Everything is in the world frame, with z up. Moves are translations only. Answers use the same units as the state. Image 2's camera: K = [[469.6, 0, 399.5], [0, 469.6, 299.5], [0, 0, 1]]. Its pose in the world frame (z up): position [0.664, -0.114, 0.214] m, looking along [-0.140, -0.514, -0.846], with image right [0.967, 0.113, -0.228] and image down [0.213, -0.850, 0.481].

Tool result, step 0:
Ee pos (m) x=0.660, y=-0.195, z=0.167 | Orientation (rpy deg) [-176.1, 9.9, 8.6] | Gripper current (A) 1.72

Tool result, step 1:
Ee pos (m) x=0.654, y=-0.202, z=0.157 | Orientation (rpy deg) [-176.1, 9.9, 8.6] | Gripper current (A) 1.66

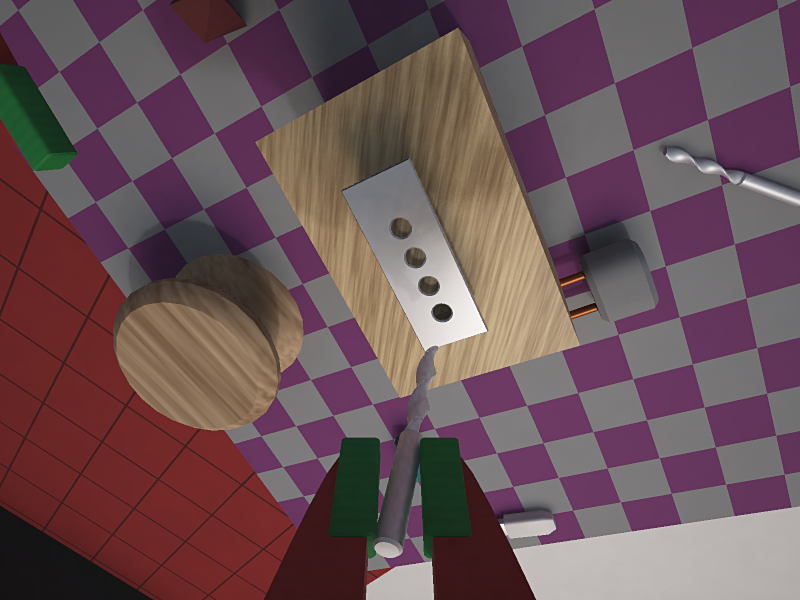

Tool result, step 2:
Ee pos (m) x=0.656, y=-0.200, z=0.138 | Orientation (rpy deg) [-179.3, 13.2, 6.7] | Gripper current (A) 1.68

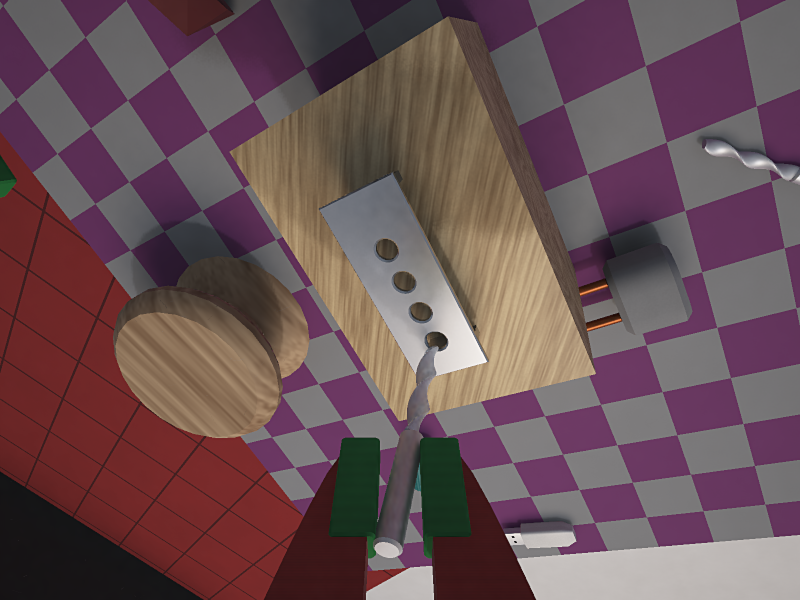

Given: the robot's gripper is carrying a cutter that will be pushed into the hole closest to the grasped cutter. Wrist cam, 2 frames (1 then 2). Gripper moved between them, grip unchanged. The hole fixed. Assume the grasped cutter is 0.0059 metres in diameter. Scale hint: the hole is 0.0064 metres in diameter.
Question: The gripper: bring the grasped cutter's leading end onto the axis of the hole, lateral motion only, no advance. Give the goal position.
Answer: x=0.657, y=-0.197, z=0.138
